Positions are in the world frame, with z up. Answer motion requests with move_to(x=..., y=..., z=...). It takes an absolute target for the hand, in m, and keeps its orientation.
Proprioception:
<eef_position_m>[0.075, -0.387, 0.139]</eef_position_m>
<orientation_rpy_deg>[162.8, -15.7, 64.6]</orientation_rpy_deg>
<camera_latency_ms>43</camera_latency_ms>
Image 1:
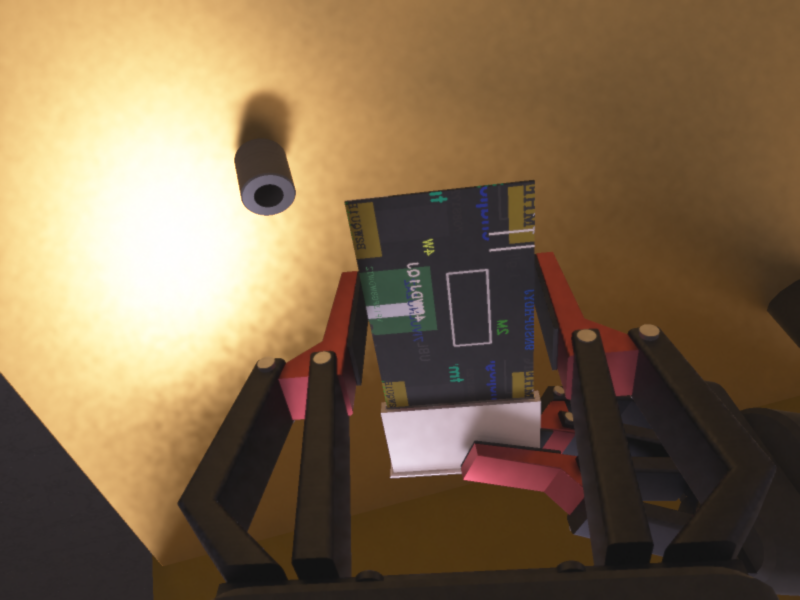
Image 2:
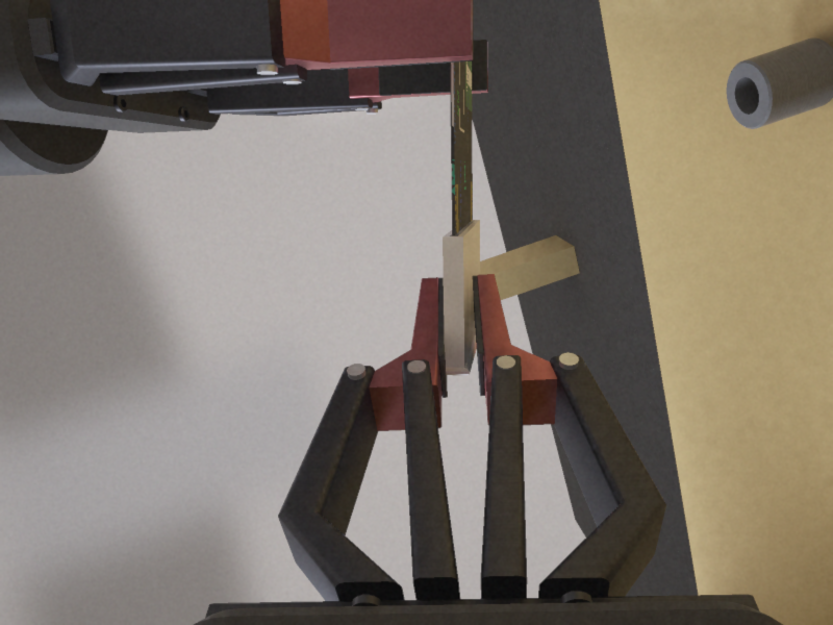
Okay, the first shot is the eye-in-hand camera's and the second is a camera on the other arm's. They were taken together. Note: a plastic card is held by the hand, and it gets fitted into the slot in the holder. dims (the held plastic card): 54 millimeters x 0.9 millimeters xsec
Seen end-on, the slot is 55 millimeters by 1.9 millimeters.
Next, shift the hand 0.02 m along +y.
move_to(x=0.075, y=-0.367, z=0.139)
